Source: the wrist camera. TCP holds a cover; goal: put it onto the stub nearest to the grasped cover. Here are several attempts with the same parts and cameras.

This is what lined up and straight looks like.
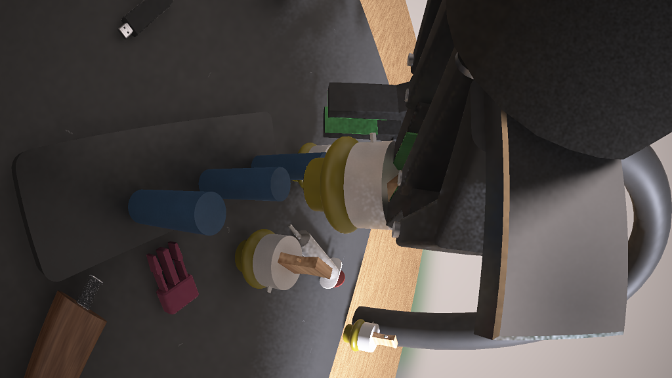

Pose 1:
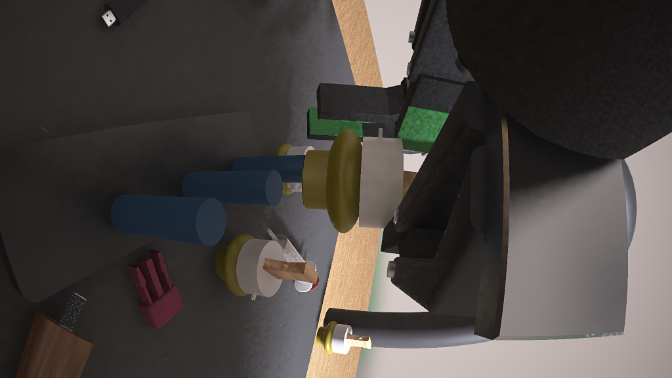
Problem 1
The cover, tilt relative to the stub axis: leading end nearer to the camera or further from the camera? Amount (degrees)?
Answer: 13° nearer
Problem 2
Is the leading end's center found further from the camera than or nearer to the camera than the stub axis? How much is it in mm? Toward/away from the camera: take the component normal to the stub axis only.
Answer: 11 mm nearer
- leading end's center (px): [307, 179]
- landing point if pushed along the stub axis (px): [263, 179]
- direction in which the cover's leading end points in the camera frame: [-0.99, -0.05, 0.10]
